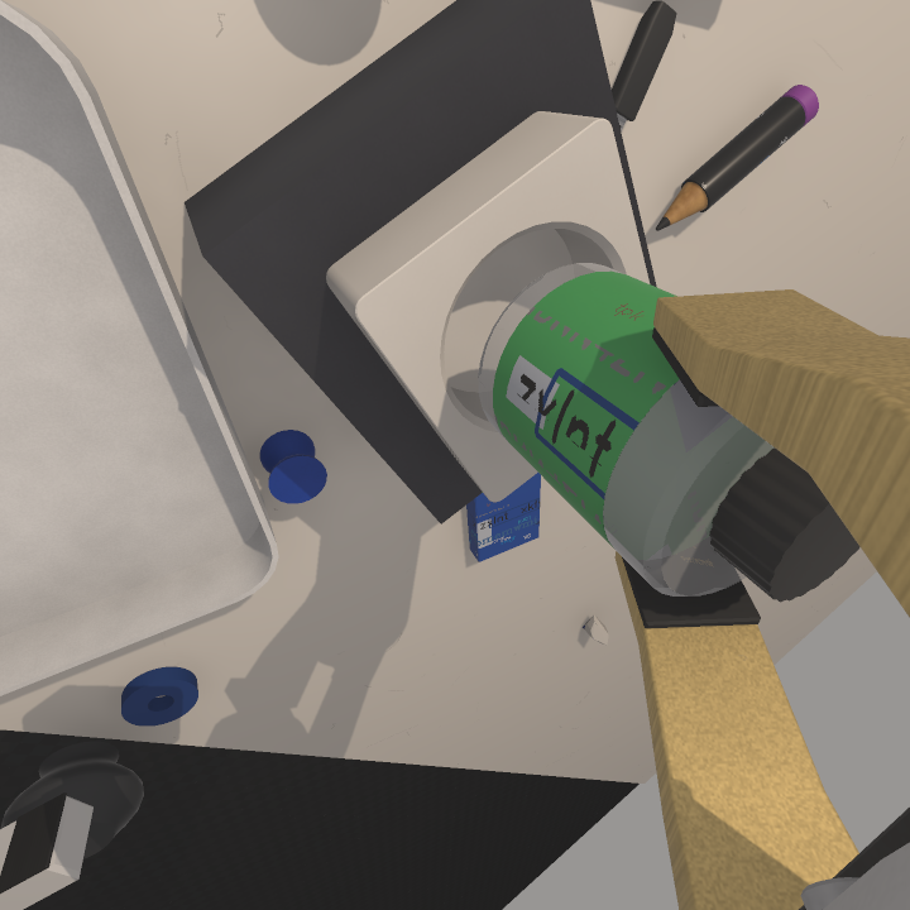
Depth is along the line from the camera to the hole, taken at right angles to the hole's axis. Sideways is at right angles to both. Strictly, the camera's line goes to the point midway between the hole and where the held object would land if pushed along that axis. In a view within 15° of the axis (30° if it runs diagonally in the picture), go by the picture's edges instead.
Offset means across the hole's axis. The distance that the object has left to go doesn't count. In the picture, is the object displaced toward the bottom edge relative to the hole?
Yes
